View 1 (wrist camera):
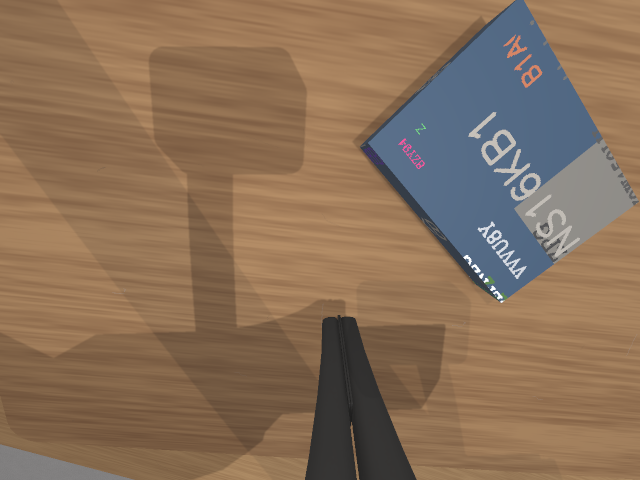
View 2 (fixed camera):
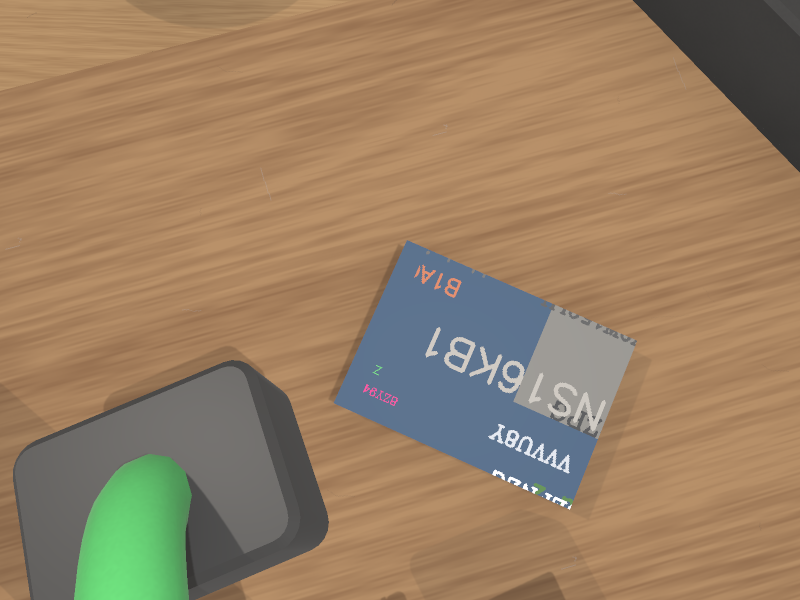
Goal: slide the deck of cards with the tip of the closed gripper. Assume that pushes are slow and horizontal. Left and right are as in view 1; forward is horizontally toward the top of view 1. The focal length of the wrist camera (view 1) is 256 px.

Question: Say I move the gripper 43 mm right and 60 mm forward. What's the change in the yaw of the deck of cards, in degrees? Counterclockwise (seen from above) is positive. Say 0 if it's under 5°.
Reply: -10
